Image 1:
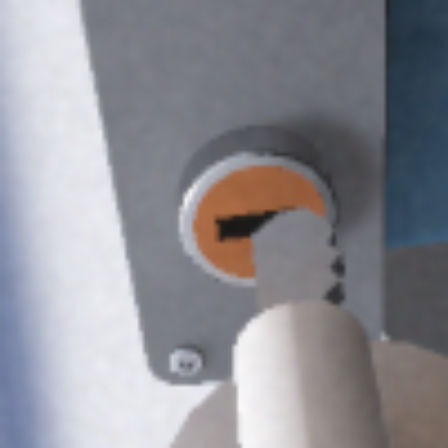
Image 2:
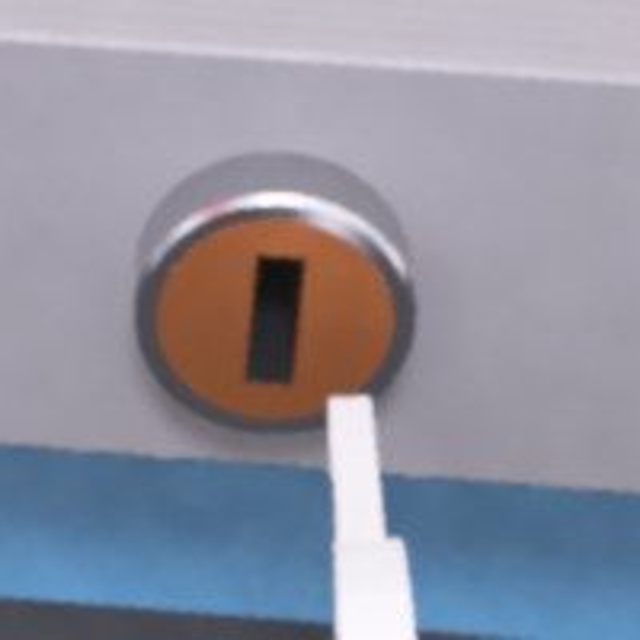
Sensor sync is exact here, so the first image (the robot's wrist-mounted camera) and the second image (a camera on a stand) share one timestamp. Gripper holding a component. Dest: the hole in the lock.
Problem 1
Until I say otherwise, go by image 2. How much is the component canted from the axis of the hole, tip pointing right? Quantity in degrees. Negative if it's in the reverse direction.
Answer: -0.2
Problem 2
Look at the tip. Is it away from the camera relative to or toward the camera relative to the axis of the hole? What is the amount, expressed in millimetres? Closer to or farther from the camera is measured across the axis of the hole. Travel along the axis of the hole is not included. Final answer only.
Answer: 4 mm away
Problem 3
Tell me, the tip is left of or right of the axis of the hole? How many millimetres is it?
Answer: 4 mm right
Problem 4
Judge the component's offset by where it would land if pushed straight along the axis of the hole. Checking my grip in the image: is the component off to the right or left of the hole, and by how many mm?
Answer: Right, 4 mm
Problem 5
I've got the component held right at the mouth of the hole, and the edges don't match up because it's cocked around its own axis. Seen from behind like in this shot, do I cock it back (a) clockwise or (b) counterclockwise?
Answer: a
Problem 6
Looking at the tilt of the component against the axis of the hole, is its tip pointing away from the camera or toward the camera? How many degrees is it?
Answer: 2.3 degrees away
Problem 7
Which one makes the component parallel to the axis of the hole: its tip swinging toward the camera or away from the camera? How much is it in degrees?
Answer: 2.3 degrees toward
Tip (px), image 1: (293, 220)
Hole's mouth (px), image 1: (259, 224)
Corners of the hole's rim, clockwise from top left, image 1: (215, 217), (301, 206), (302, 230), (218, 241)
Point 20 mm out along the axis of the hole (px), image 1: (280, 335)
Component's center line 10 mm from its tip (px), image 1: (302, 277)
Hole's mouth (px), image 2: (274, 320)
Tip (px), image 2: (349, 434)
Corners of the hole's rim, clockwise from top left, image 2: (256, 253), (306, 257), (293, 385), (243, 381)
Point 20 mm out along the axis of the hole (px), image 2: (283, 509)
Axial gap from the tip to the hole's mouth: 7 mm
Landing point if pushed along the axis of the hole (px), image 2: (344, 368)
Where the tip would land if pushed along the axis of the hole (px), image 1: (285, 183)
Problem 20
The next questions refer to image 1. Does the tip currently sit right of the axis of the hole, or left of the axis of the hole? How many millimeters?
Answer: 4 mm right
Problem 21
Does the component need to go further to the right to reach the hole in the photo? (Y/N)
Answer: N
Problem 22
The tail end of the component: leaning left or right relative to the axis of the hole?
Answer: Left
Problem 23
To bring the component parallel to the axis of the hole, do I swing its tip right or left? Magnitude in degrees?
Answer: 2.3 degrees left
